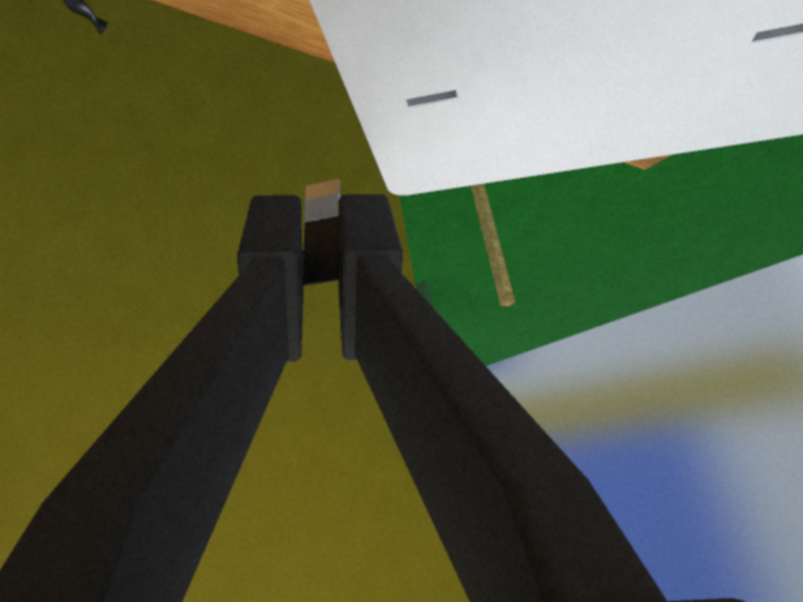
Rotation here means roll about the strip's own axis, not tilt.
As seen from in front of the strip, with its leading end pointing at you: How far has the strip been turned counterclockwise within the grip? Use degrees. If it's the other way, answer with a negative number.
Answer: -22.2
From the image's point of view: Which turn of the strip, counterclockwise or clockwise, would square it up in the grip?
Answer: clockwise
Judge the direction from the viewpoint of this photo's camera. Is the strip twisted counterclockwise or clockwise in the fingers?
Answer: counterclockwise
